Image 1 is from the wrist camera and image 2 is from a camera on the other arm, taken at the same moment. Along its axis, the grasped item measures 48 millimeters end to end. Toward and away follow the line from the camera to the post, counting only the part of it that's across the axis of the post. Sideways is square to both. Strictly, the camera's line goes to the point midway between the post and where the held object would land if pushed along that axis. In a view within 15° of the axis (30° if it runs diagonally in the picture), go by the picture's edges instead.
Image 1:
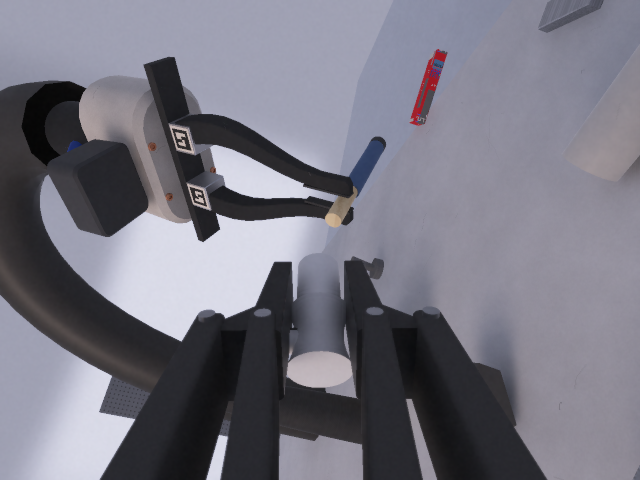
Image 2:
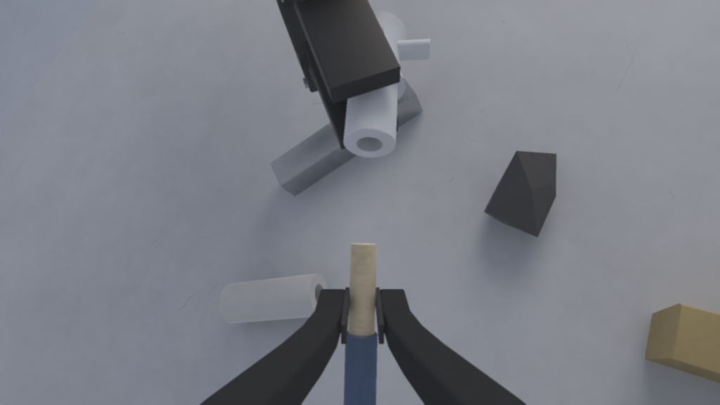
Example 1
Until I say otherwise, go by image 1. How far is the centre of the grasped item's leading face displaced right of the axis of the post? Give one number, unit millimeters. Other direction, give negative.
4.7
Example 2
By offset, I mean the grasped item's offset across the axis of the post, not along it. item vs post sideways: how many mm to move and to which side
4.7 mm, left
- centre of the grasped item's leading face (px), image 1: (318, 267)
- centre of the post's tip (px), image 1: (333, 220)
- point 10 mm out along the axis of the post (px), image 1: (325, 232)
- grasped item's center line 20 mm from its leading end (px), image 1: (318, 304)
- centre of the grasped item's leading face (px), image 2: (369, 144)
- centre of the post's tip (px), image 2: (363, 243)
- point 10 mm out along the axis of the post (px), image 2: (364, 211)
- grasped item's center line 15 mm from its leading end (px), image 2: (372, 107)
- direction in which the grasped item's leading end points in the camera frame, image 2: [-0.07, 0.91, -0.41]
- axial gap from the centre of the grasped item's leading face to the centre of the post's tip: 32.0 mm
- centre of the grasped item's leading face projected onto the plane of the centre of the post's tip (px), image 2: (367, 243)
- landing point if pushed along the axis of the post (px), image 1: (342, 223)
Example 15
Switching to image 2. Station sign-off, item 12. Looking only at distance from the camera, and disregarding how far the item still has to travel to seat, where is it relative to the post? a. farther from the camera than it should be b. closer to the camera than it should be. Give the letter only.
a
